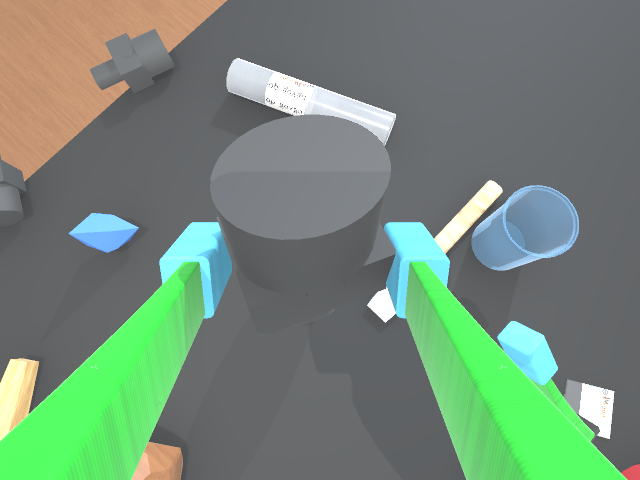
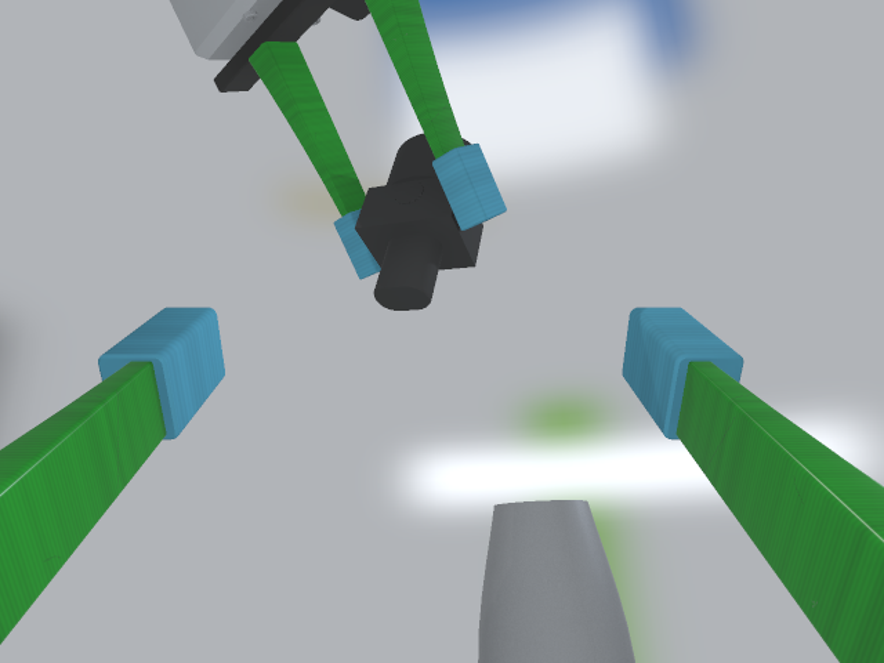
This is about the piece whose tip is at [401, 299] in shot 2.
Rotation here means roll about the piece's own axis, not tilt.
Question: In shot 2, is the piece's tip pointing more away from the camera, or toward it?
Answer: Toward
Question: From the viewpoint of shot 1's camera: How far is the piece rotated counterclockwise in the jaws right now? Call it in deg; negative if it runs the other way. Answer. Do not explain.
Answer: 22
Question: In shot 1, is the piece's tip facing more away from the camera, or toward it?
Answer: Away
